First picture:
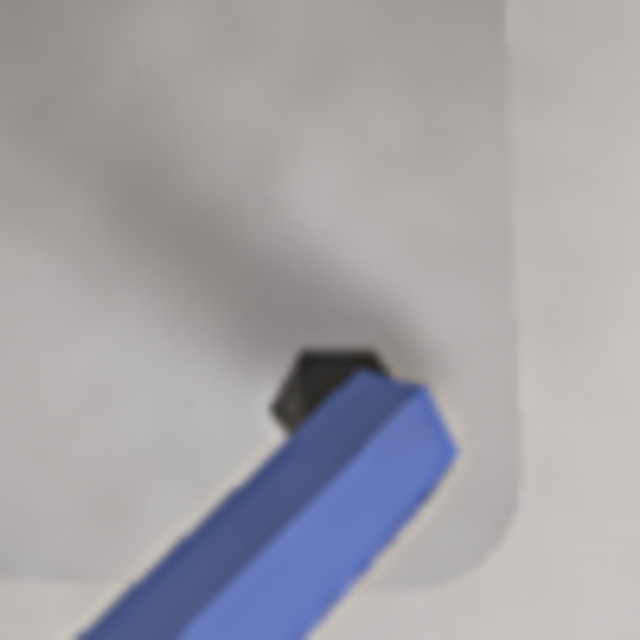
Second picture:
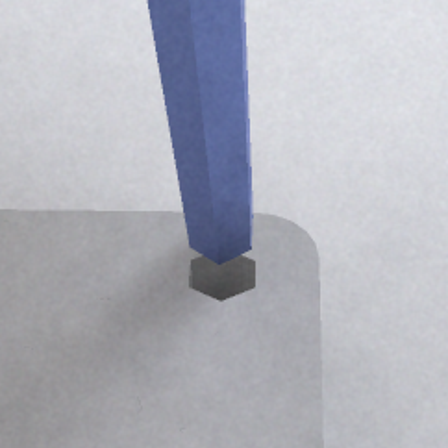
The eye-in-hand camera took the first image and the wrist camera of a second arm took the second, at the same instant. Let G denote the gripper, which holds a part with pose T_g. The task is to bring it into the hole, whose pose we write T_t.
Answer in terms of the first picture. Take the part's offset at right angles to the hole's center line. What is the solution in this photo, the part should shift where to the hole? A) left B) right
A

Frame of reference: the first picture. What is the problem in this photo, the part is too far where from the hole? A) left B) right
B
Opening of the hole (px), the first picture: x=340, y=410
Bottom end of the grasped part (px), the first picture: x=393, y=436
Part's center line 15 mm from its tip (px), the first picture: x=299, y=533
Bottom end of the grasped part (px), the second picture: x=221, y=232
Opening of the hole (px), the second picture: x=222, y=273
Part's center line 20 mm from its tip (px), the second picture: x=214, y=158
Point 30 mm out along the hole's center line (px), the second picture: x=215, y=71
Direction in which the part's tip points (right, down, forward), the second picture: [0.01, 0.34, 0.94]
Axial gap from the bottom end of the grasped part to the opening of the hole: 4 mm
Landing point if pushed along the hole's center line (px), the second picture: x=222, y=256
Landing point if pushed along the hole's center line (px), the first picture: x=389, y=409
